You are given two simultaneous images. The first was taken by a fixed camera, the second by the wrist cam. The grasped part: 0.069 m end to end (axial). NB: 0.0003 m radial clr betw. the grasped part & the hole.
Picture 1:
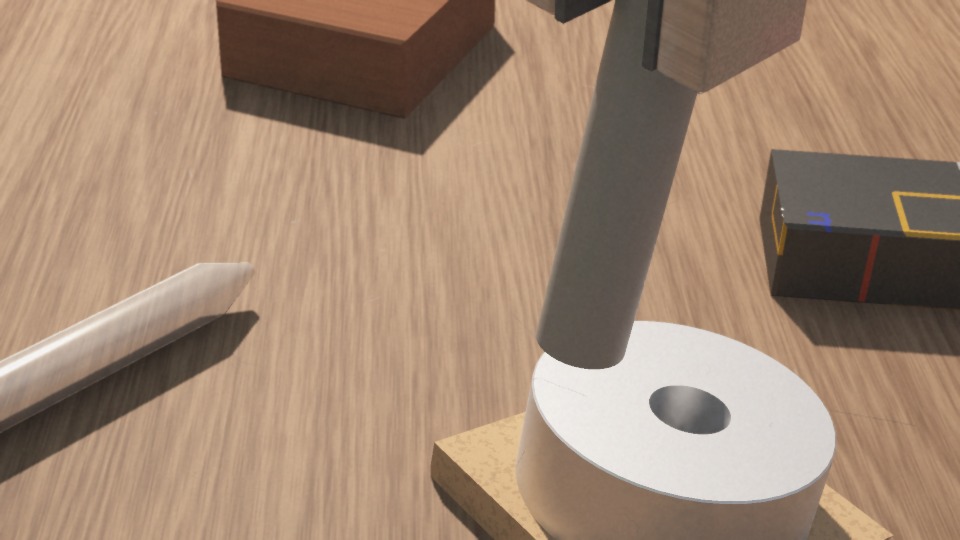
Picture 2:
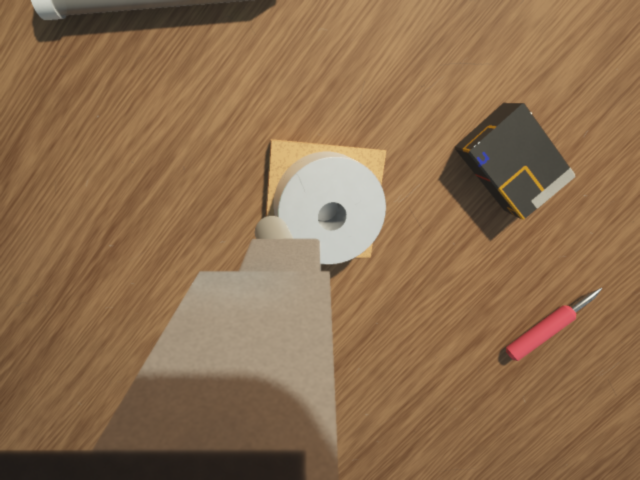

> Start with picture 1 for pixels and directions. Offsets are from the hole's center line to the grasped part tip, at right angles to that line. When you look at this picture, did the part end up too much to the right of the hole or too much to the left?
left

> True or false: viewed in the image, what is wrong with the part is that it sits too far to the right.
False

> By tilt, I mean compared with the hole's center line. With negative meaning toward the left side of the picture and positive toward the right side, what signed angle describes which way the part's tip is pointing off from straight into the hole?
-2°

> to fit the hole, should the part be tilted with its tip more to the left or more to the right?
right

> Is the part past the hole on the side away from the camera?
No

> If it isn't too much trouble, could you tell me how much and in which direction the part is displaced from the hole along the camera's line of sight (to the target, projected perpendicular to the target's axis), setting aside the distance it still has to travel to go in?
25.4 mm toward the camera
